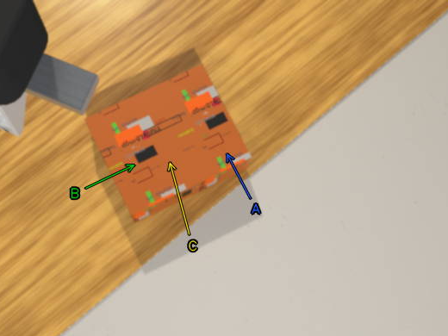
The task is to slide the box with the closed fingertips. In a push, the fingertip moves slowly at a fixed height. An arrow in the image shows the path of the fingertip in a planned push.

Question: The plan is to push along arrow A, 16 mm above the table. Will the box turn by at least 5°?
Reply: Yes
